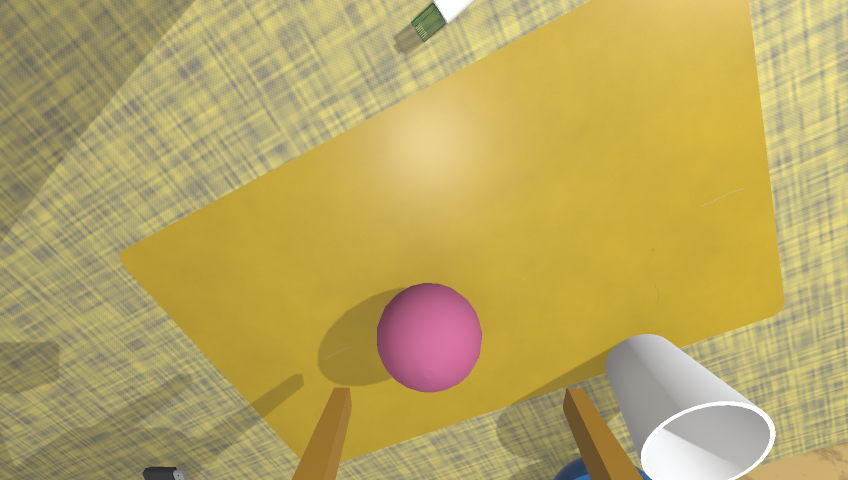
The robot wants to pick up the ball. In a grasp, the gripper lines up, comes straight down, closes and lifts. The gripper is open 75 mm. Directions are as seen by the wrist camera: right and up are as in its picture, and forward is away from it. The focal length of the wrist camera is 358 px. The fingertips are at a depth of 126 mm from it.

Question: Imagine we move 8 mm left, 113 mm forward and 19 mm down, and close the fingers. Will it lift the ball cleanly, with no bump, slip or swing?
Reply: Yes.
